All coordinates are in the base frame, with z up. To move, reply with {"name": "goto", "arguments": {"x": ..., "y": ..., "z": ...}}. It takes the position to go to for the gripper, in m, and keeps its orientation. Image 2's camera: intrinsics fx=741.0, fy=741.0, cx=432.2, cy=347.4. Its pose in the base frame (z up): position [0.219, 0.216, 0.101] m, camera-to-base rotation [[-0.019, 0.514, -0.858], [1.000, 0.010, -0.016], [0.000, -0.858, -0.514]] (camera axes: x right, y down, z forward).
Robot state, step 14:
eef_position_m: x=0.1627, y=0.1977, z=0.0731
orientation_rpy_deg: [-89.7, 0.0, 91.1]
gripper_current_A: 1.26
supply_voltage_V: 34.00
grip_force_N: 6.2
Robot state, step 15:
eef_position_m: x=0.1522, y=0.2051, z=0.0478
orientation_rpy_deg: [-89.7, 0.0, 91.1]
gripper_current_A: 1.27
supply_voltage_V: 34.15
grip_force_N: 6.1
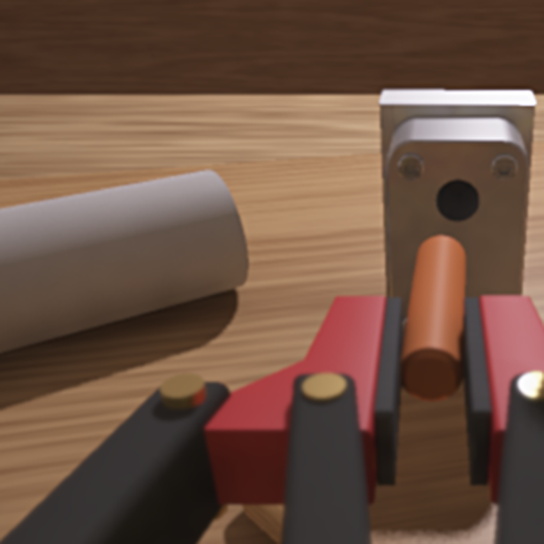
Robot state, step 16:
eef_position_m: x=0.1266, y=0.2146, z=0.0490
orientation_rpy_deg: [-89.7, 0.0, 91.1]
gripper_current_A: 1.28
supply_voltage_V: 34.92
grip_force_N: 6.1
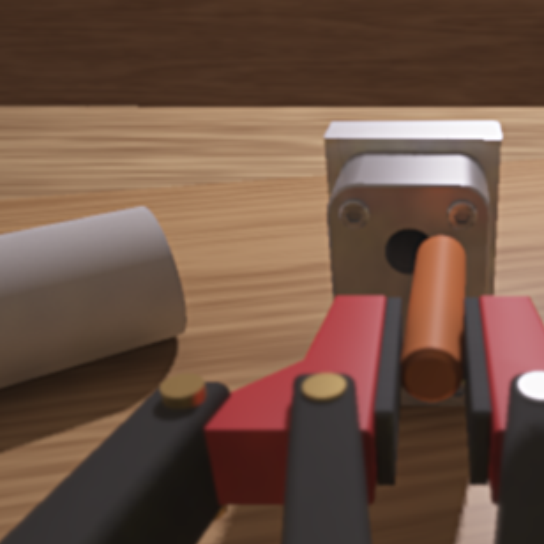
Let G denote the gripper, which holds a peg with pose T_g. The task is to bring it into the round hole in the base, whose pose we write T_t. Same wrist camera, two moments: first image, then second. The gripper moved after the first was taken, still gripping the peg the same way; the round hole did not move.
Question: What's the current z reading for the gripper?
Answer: 0.0490 m
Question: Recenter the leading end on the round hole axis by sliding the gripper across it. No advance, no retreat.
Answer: {"name": "goto", "arguments": {"x": 0.1266, "y": 0.2084, "z": 0.0448}}
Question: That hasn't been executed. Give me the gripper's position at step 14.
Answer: x=0.1627, y=0.1977, z=0.0731
